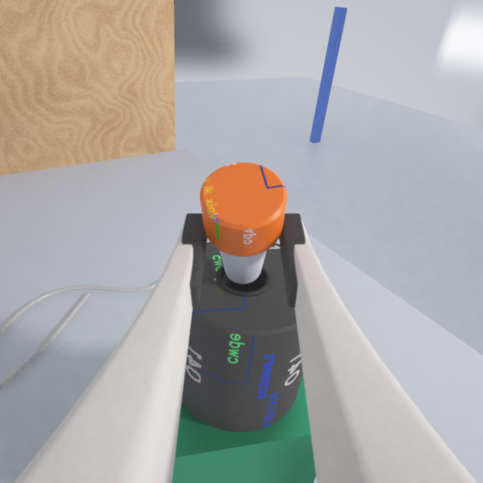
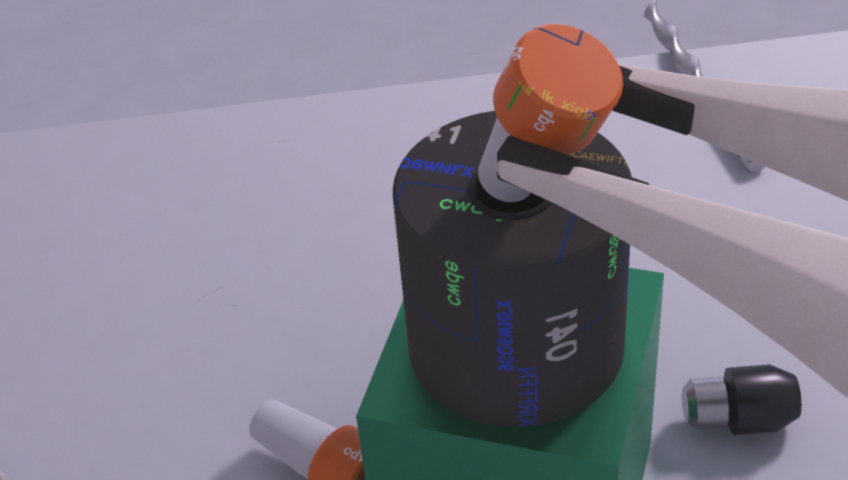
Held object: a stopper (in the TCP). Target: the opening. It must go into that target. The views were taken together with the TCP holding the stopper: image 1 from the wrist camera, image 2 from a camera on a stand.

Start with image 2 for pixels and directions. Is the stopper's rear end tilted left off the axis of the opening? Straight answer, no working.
No
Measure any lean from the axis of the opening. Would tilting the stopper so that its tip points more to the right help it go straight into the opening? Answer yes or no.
yes
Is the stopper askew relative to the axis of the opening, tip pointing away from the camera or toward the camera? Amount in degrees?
Away, 15.5°
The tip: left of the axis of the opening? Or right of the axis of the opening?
Left
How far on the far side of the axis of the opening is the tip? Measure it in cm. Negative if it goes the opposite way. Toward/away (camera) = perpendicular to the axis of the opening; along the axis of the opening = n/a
0.01
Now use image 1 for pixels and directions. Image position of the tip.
(242, 267)
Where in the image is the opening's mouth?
(243, 275)
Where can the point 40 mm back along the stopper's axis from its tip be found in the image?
(243, 198)
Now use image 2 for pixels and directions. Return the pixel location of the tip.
(506, 177)
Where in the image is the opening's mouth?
(512, 186)
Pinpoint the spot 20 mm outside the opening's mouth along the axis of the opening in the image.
(510, 119)
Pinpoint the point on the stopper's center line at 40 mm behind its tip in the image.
(565, 76)
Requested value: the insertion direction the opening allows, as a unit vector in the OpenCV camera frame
[0.06, 0.71, 0.70]
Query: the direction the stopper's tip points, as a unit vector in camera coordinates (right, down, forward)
[-0.26, 0.48, 0.84]
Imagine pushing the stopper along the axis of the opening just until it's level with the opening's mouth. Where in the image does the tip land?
(506, 186)
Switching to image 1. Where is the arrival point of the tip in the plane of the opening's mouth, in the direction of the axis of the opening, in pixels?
(242, 273)
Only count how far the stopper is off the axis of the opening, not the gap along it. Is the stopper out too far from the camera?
Yes
